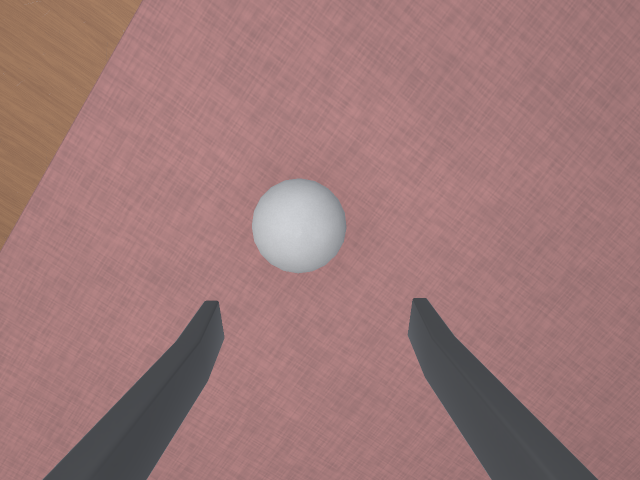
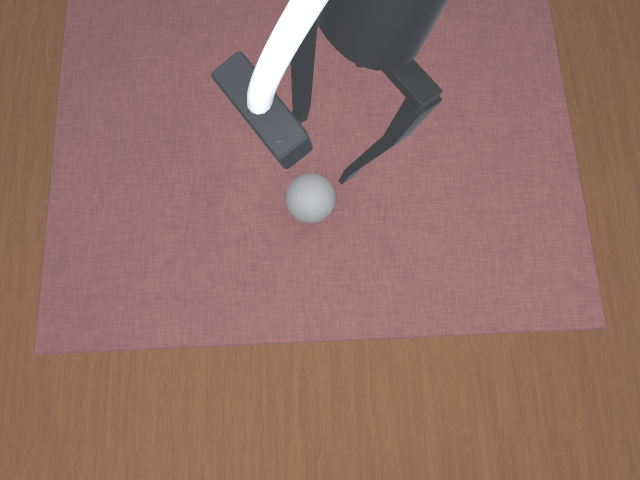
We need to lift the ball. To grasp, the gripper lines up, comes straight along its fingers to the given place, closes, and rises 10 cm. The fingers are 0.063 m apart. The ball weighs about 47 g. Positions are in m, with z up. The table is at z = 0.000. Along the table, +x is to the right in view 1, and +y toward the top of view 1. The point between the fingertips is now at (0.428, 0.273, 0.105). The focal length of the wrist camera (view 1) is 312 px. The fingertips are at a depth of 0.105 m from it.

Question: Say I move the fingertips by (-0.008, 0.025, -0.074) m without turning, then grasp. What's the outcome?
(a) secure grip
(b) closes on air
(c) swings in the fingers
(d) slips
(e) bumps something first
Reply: a

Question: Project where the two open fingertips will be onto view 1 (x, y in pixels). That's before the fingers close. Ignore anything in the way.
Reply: (244, 223) and (357, 221)

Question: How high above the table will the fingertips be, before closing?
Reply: 0.031 m
